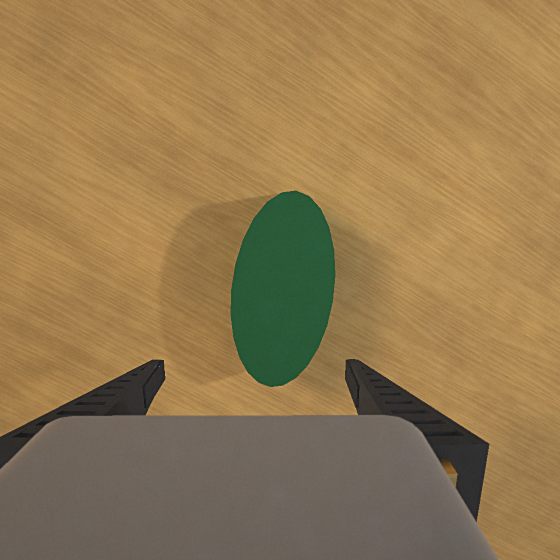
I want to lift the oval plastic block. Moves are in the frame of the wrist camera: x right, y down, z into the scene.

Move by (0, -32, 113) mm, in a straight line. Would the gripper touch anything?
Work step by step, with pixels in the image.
Path of the gripper's tip: (255, 369) to (265, 288)
Height above the table: 119 mm to 2 mm
After 80 mm, a finger hits the oval plastic block at (323, 311).
Answer: Yes.
